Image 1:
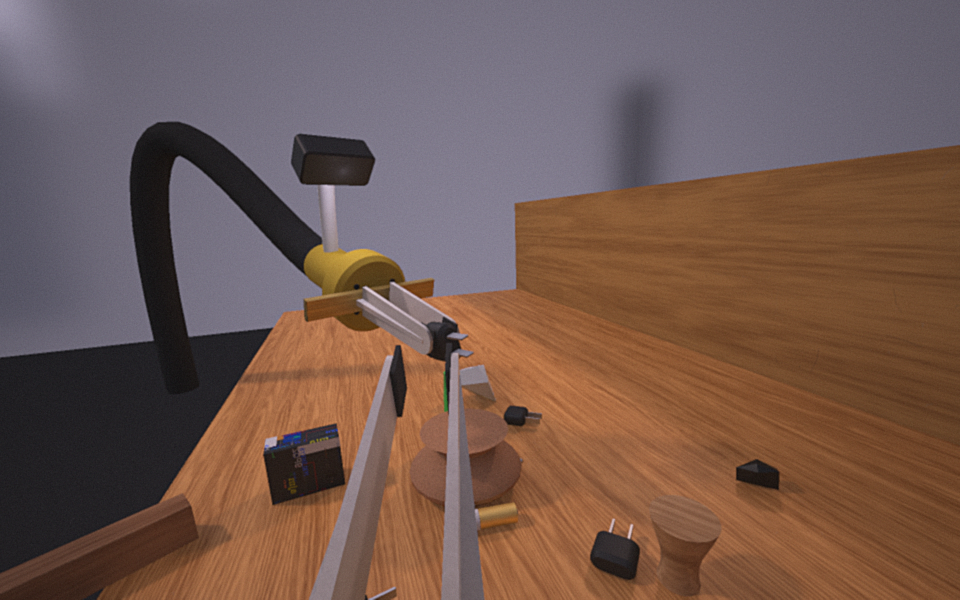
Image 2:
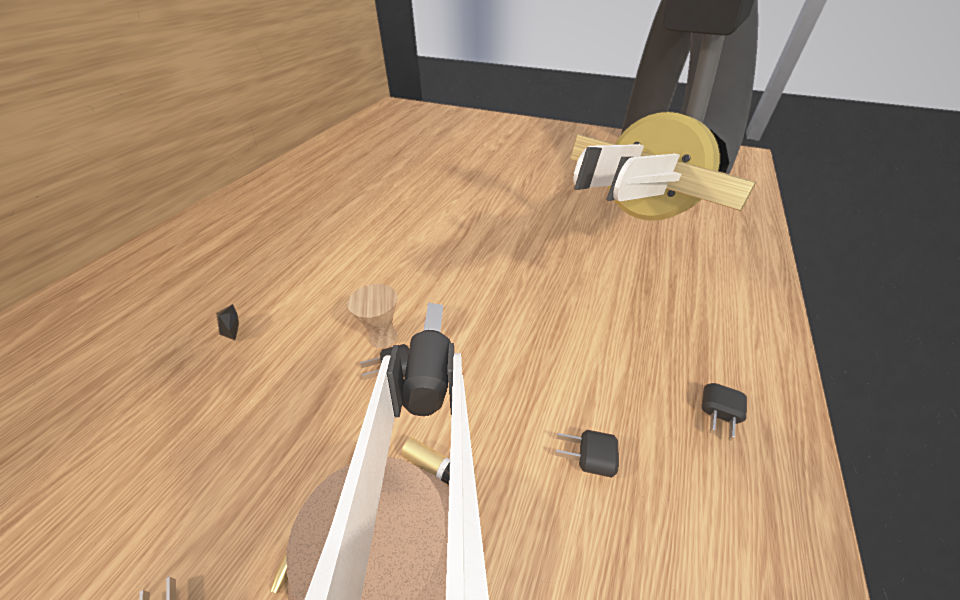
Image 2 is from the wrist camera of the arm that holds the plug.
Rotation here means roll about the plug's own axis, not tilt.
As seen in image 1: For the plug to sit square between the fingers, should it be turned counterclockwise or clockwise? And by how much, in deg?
12° clockwise
